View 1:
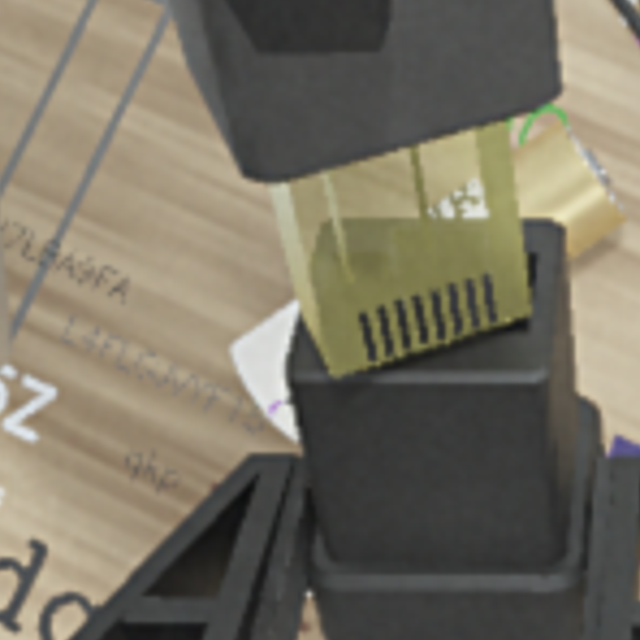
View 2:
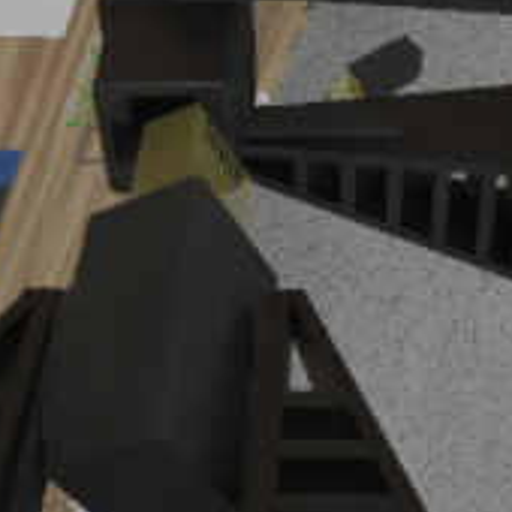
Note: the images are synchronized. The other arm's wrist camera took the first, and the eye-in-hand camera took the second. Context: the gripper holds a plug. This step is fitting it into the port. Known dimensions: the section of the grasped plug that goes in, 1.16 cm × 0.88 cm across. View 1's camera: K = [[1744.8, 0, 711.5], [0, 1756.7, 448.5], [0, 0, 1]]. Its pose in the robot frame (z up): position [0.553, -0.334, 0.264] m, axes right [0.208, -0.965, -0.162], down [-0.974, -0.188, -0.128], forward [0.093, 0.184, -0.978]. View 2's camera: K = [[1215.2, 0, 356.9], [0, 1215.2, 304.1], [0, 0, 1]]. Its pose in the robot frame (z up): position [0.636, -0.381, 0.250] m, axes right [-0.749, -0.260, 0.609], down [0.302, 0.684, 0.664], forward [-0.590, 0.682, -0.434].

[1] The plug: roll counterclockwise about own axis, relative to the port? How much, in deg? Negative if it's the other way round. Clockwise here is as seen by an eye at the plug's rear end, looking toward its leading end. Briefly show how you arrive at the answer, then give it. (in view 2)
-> Across its leading end, its midline runs from (165, 164) to (234, 137)
Matched to the port, that would run from (159, 150) to (240, 151)
So it's rolled about 26° counterclockwise
=> 26

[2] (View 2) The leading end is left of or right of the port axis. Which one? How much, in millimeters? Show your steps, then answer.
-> Leading end at (199, 151), port at (166, 142)
Gap along the axis ≈ 1.4 mm
Pushed straight in, it lands at (200, 143)
Its miss has a component of 33.3 px right
Scale that way ≈ 9.28 px/mm
Offset = 33.3 / 9.28 = 3.6 mm
=> right, 3.6 mm

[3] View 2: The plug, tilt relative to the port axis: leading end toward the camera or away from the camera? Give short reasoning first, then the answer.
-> If it were straight, the plug would be seen about 38° from end-on
It's seen about 40° from end-on
Its rear end leans 40 - 38 = 2° away from the camera, so its leading end points toward the camera
=> toward

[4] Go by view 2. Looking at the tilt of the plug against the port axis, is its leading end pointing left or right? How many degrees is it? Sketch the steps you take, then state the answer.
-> Leading end at (199, 151)
30 mm back along its center line: (168, 360)
If it were straight, that would be at (177, 355)
The difference has a component of 7.8 px left
At about 11.07 px/mm, that's 7.8 / 11.07 = 0.7 mm
Its rear end leans asin(0.7 / 30) = 1° that way, so its leading end points right
=> right, 1°
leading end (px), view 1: (415, 314)
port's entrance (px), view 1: (429, 291)
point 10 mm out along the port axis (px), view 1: (407, 150)
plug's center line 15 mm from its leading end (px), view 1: (373, 84)
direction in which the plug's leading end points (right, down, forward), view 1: [0.02, 0.72, 0.70]
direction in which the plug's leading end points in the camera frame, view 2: [0.00, -0.73, 0.69]
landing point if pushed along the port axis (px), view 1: (418, 332)

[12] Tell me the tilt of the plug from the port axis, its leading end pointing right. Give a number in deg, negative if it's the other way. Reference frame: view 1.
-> 1
